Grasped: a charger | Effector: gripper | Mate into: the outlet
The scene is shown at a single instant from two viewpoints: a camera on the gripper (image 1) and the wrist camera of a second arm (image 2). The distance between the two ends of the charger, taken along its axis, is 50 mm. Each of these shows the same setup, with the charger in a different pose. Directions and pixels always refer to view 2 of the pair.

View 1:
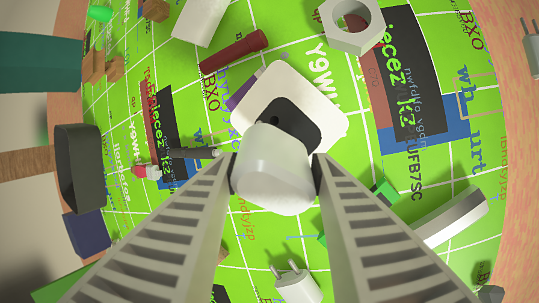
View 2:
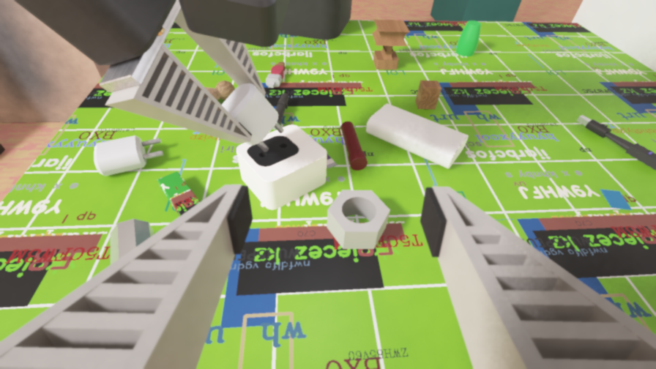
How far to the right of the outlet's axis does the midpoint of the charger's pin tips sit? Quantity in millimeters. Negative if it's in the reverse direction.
2
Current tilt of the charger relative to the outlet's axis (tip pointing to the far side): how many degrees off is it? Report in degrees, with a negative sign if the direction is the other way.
11
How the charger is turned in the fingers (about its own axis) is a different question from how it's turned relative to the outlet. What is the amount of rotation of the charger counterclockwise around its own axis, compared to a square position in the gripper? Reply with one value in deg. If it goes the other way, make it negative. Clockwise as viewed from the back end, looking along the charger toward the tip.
-31
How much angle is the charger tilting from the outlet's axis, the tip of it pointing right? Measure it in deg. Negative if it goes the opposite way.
29
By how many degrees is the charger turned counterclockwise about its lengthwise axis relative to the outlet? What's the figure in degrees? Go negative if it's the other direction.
7
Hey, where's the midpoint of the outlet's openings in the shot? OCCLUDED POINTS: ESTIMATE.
(273, 150)

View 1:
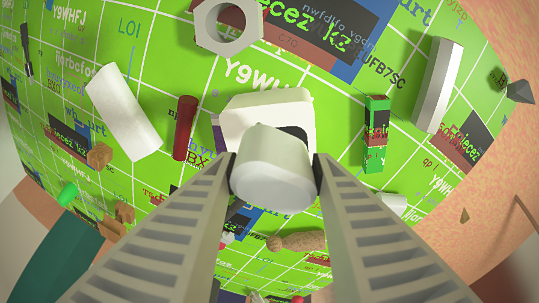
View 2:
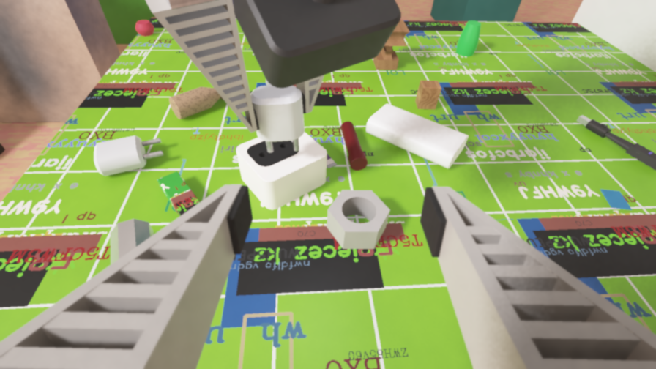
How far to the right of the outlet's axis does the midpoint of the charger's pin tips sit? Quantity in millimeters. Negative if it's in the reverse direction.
8
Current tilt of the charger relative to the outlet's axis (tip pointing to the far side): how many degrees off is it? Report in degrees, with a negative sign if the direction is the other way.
3
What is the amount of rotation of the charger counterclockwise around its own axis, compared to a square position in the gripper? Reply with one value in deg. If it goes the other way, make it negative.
-25
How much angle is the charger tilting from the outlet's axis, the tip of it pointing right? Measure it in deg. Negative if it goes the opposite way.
3
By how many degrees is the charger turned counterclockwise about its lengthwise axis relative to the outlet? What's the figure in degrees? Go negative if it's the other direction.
-34
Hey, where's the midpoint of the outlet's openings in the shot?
(273, 150)

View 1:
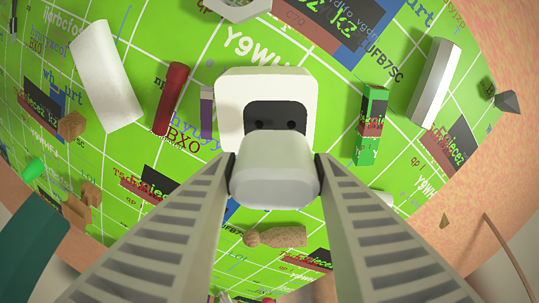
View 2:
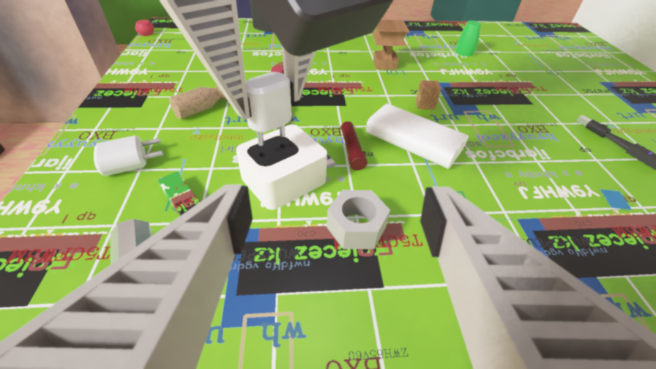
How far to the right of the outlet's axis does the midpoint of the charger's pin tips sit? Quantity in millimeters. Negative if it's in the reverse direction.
0
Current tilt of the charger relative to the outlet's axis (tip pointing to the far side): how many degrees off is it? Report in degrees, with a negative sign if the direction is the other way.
0
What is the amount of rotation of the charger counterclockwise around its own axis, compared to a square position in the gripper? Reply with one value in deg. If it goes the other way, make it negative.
0
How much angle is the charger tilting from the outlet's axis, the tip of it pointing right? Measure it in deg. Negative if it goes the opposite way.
0
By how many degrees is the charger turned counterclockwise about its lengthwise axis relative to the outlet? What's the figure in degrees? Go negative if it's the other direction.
0
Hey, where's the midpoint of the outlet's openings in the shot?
(273, 150)
